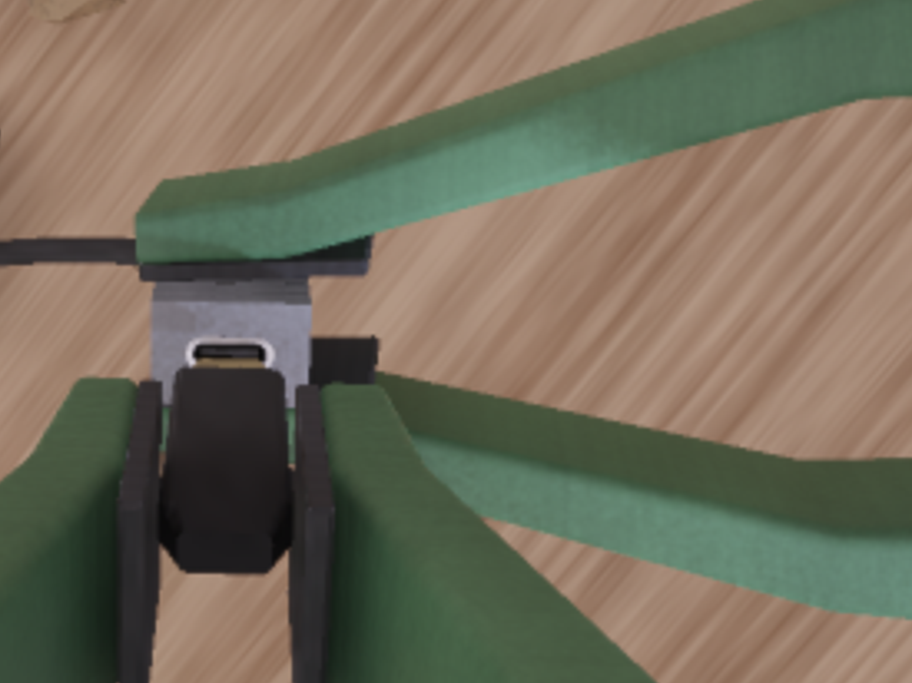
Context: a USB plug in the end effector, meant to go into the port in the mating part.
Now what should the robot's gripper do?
It's lined up and straight, so guide it straight in.
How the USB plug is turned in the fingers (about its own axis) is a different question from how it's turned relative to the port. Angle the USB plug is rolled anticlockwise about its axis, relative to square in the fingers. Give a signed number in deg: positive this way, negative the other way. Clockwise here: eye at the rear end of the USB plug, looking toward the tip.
0
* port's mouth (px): (229, 354)
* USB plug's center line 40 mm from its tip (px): (225, 521)
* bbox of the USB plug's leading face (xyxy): [192, 358, 266, 380]
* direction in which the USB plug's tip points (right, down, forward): [0.06, -0.32, 0.94]
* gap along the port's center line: 5 mm
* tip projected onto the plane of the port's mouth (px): (229, 354)
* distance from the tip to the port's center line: 0 mm
